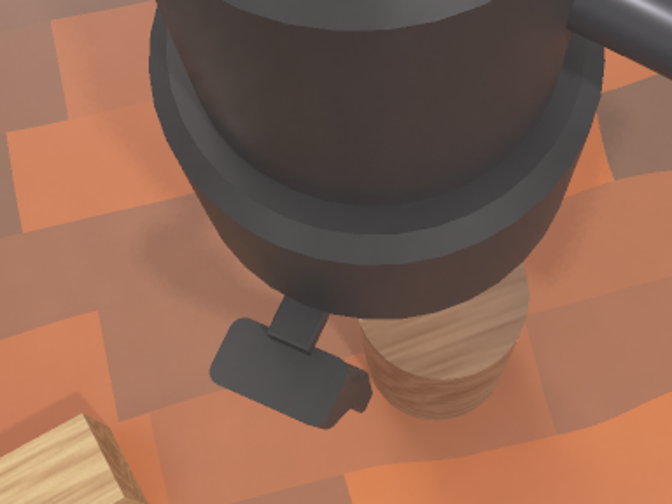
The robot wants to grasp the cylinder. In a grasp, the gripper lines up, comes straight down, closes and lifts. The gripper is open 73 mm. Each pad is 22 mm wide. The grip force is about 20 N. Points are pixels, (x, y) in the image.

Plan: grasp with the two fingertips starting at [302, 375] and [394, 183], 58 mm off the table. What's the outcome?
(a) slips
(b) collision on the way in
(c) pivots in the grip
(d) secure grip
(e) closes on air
a
